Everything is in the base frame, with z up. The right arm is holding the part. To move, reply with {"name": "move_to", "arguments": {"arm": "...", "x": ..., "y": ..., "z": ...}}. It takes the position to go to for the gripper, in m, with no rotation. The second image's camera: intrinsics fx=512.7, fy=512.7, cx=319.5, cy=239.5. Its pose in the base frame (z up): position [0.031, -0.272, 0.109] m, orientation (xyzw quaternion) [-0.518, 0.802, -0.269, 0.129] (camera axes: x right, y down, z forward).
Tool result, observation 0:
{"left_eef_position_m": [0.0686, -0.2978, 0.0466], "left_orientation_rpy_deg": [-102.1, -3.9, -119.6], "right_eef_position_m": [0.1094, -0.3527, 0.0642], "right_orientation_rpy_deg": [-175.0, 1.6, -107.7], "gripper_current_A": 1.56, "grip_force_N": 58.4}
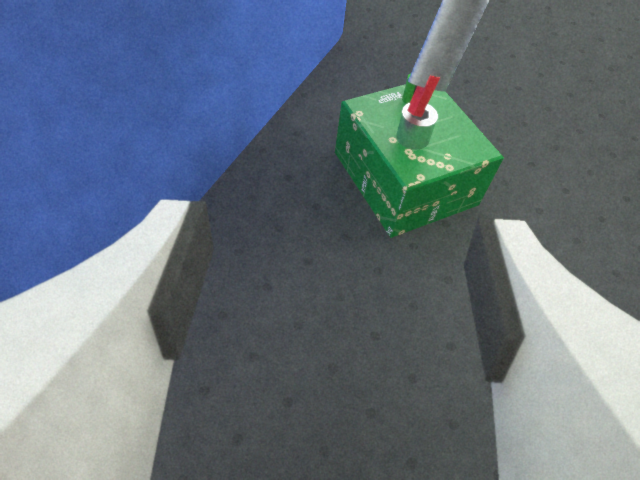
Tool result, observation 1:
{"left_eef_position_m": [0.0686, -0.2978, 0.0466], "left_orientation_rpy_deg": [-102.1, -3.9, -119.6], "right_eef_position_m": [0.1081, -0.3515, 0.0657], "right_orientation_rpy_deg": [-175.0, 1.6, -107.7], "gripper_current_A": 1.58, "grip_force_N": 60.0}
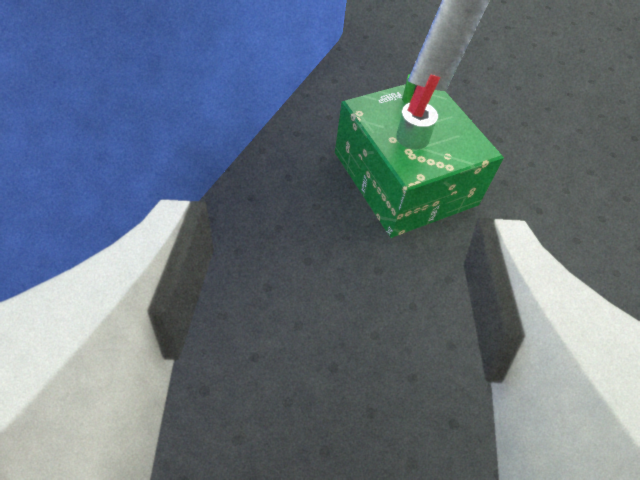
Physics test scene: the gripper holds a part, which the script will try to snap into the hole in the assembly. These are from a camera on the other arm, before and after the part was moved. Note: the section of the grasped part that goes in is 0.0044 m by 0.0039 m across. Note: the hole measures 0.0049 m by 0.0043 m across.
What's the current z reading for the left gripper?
0.0466 m
